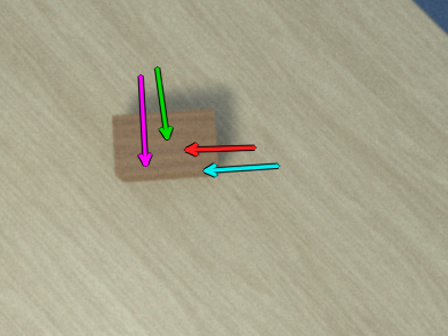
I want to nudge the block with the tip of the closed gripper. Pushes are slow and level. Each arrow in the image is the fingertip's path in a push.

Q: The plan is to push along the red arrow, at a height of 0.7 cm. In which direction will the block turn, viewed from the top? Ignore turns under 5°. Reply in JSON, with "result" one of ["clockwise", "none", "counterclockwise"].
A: {"result": "none"}
